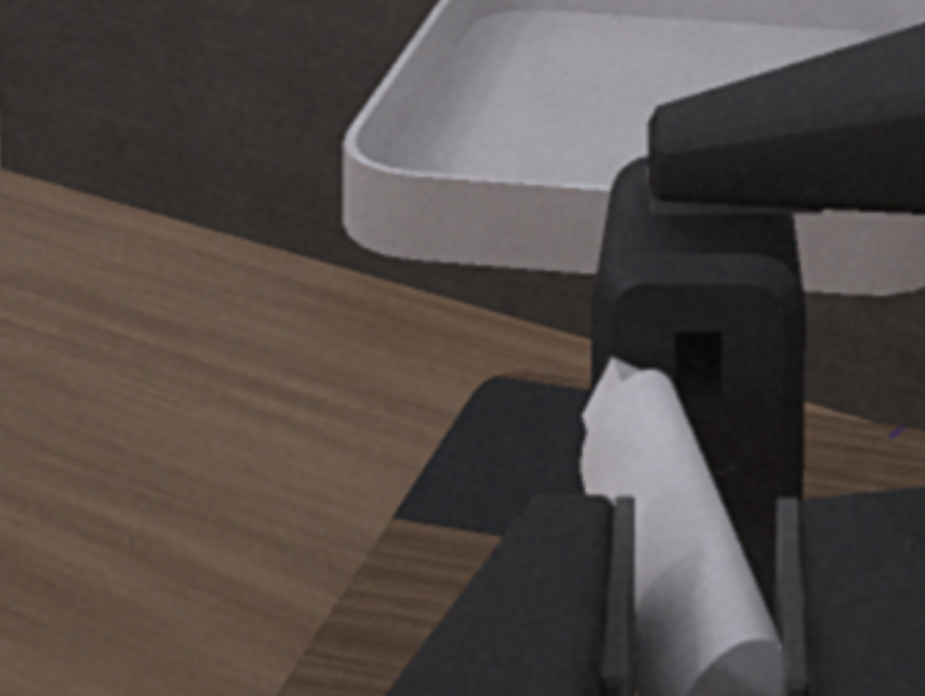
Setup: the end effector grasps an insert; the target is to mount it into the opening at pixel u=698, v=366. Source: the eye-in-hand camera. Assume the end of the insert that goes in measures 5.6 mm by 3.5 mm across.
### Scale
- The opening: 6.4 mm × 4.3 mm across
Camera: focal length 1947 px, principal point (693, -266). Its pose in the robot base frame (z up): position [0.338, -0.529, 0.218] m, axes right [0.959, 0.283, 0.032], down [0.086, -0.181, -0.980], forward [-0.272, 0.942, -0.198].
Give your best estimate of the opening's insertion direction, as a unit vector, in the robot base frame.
[-0.27, 0.96, -0.12]
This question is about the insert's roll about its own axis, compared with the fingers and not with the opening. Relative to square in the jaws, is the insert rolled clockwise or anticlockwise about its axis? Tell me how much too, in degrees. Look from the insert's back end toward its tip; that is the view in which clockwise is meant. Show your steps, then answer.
Across its tip, its midline runs from (600, 422) to (629, 364)
Square in the fingers, that would run from (614, 425) to (615, 362)
So it's rolled about 28° clockwise
Answer: 28° clockwise
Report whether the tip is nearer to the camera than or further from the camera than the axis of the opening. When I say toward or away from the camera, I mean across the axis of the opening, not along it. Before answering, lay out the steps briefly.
Tip at (614, 393), opening at (698, 366)
Gap along the axis ≈ 1.8 mm
Pushed straight in, it lands at (616, 385)
Its miss has a component of 24.6 px further from the camera
Scale that way ≈ 10.95 px/mm
Offset = 24.6 / 10.95 = 2.2 mm
Answer: Further
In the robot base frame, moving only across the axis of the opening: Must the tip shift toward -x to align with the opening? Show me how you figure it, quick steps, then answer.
Move to the right ≈ 7.1 mm, along [0.96, 0.27, -0.04]
Move further from the camera ≈ -2.2 mm, along [0.00, -0.13, -0.99]
x: 7.1 × 0.96 + -2.2 × 0.0 = 6.8 mm
Answer: No
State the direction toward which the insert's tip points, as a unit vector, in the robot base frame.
[-0.42, 0.89, -0.19]
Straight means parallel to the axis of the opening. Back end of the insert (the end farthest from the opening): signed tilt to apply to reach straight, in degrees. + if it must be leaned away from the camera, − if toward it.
4°
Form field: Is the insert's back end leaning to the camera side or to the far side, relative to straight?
The back end leans 4° to the camera side.
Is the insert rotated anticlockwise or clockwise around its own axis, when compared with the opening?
Clockwise
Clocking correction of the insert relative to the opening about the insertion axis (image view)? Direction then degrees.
CCW 28 deg
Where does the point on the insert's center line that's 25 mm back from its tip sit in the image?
(653, 509)
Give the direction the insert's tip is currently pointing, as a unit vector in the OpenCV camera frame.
[-0.15, -0.01, 0.99]
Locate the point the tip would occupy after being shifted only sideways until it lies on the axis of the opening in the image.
(697, 374)
